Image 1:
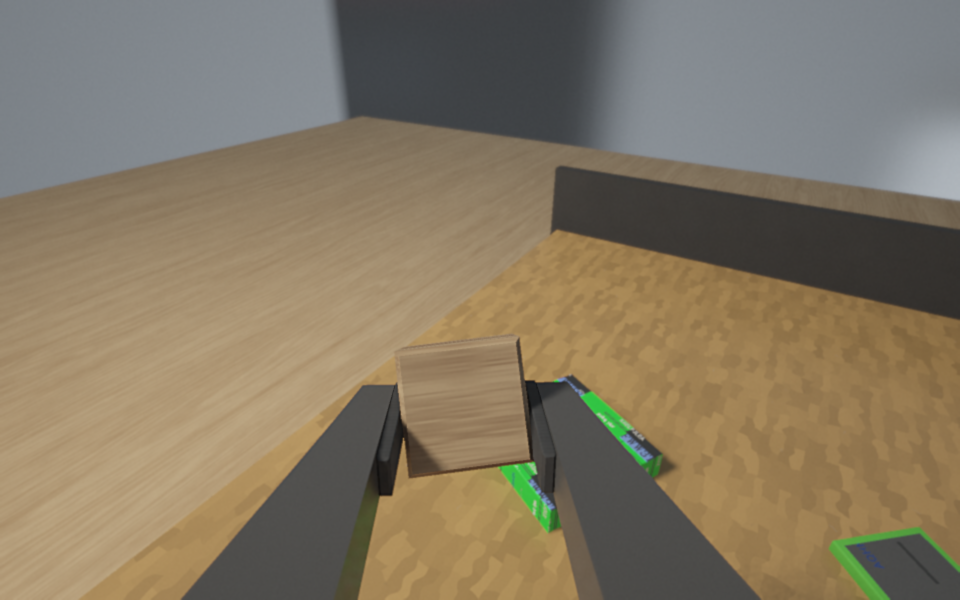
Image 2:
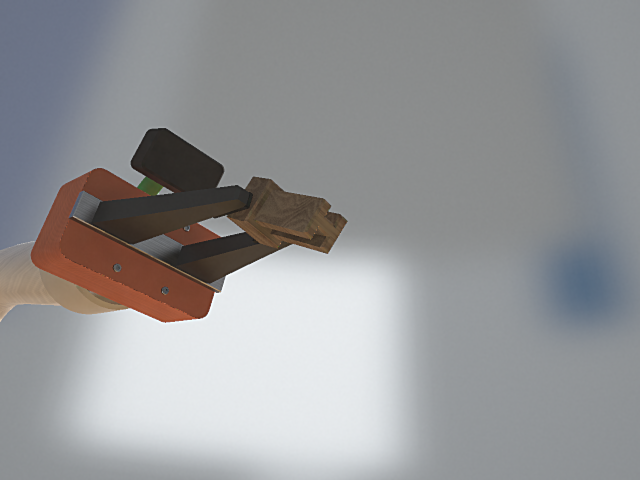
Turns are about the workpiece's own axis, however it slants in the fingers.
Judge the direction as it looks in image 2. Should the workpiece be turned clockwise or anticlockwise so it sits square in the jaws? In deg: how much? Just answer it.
6° anticlockwise
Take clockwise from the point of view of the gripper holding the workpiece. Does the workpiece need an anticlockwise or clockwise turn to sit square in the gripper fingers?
clockwise
